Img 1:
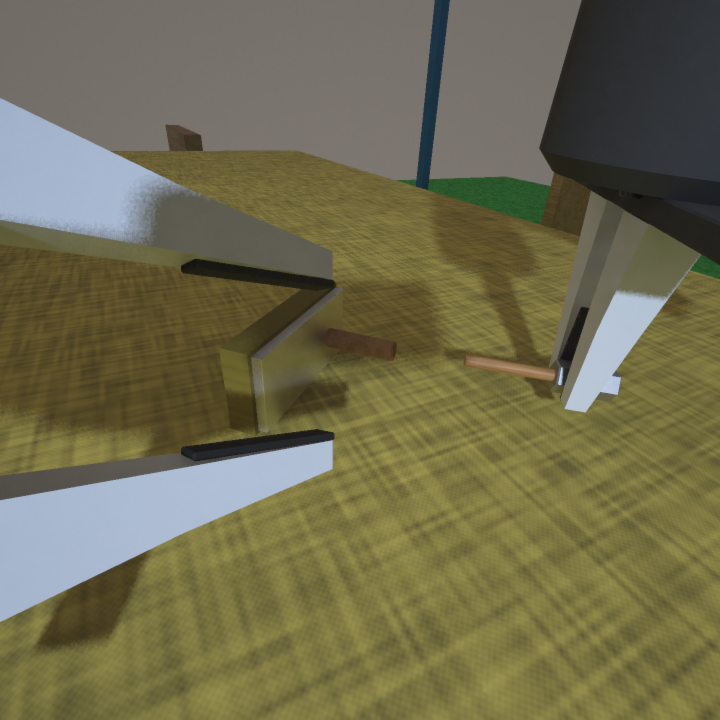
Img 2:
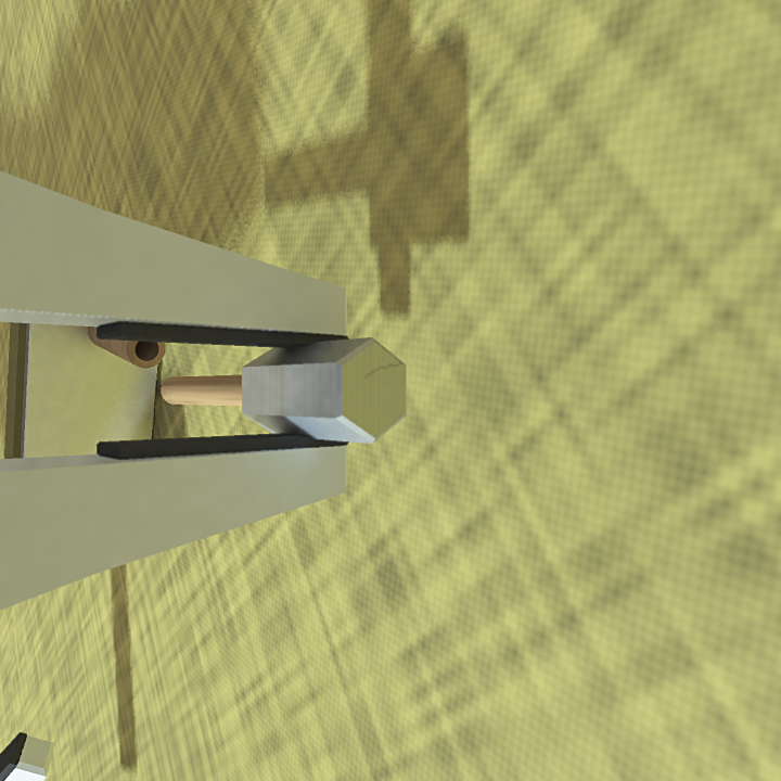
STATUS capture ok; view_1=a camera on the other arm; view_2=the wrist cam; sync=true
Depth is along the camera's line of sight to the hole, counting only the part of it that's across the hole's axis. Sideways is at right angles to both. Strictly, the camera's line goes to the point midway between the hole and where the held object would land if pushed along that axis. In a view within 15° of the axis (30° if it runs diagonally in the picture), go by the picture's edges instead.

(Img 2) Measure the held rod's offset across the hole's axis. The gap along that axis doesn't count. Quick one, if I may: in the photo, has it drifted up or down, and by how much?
Down, 4.5 mm
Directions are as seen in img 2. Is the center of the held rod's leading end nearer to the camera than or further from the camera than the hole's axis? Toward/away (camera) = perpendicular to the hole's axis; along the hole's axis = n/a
Nearer
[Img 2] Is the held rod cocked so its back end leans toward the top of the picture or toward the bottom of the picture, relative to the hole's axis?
Up
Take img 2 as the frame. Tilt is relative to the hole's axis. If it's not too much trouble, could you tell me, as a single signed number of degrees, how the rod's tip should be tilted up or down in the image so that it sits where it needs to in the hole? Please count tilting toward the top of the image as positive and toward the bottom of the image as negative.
+12°
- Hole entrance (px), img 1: x=394, y=351
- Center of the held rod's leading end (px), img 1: x=464, y=360
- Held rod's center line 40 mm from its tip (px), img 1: x=583, y=380
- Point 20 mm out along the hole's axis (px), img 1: x=447, y=363
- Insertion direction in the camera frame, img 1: [-0.93, -0.22, 0.29]
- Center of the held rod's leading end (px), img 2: x=173, y=390
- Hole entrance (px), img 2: x=147, y=349
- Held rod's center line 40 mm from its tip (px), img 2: x=321, y=390
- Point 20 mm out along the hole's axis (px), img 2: x=187, y=367
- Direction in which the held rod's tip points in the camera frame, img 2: [-0.66, 0.00, 0.75]
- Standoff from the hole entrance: 26.0 mm
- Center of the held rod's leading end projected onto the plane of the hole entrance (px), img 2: x=122, y=363
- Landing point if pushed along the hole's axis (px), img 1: x=393, y=344
